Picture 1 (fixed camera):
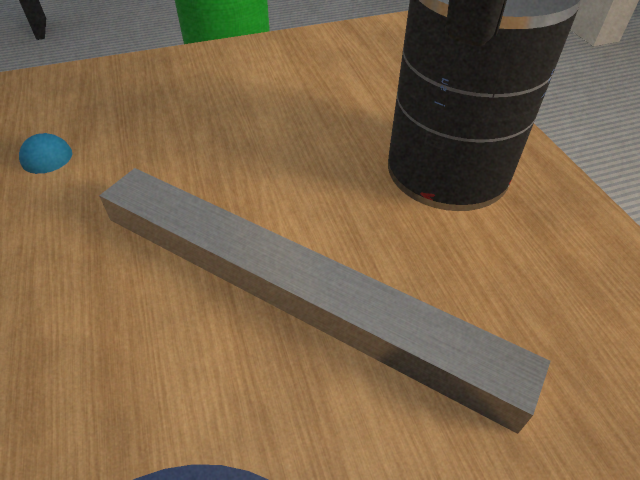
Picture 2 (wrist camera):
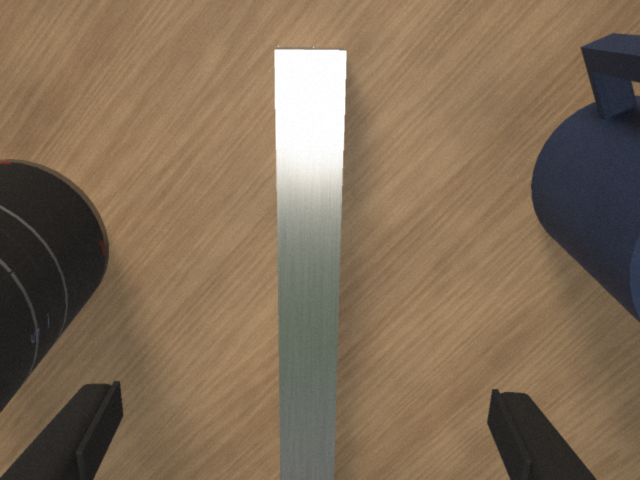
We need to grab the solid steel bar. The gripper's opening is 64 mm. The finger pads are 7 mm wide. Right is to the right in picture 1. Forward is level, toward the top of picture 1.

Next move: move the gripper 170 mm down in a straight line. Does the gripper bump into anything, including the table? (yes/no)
yes
